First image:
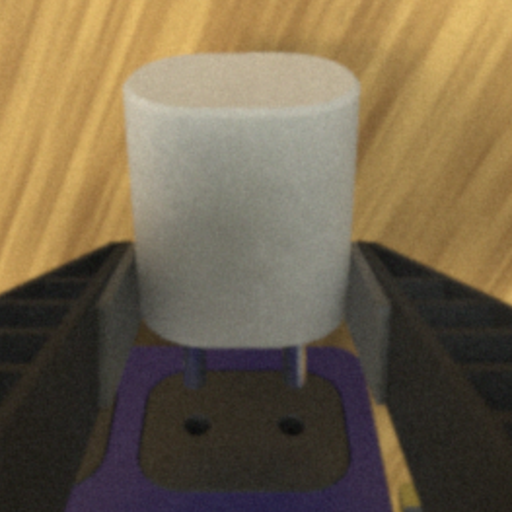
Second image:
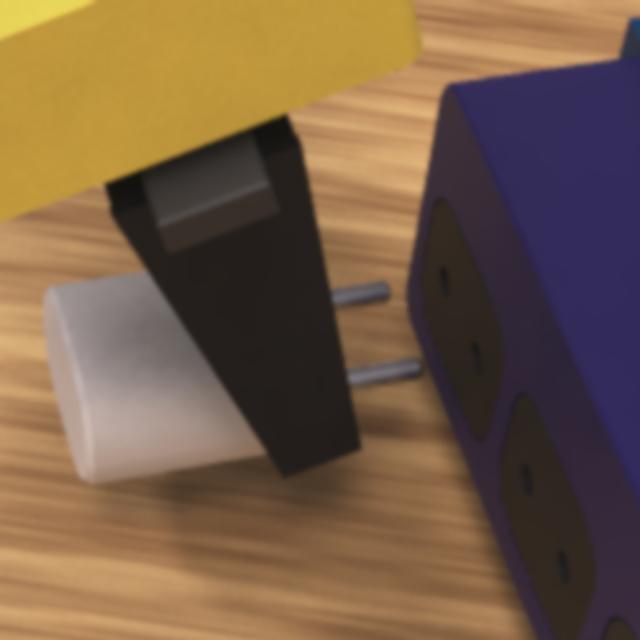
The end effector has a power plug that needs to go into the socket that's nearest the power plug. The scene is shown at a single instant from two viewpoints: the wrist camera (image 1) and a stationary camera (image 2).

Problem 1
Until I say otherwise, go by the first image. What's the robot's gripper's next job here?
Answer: It's lined up and straight, so push it straight in.
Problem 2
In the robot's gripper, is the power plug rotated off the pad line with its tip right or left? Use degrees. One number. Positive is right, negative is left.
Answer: 0
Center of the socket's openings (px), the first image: [244, 424]
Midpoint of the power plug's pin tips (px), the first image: [244, 382]
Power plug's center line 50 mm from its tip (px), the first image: [242, 153]
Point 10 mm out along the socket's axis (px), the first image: [244, 386]
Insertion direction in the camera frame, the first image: [0.00, 0.90, 0.43]
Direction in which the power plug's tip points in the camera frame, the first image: [0.01, 0.90, 0.44]
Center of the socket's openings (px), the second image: [460, 320]
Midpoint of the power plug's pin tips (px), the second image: [403, 329]
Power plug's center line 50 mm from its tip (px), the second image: [137, 373]
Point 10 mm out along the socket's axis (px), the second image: [408, 328]
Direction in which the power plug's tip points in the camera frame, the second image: [0.97, -0.18, 0.18]
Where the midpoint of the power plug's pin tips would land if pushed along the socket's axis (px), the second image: [460, 320]
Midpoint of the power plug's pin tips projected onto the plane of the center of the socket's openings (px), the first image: [244, 424]
